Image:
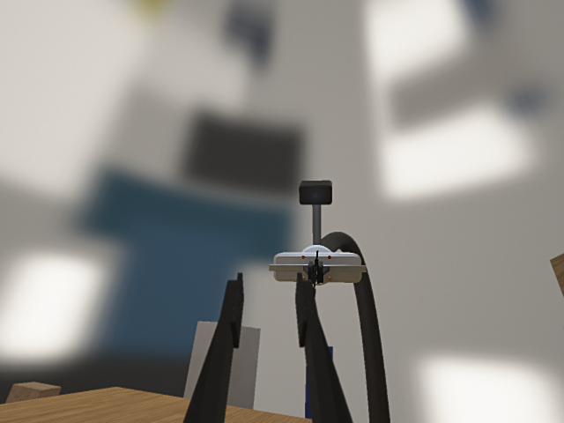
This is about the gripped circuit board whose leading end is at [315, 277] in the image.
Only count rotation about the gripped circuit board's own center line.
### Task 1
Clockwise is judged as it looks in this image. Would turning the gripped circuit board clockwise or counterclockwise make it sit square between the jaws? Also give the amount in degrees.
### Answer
counterclockwise, 6°
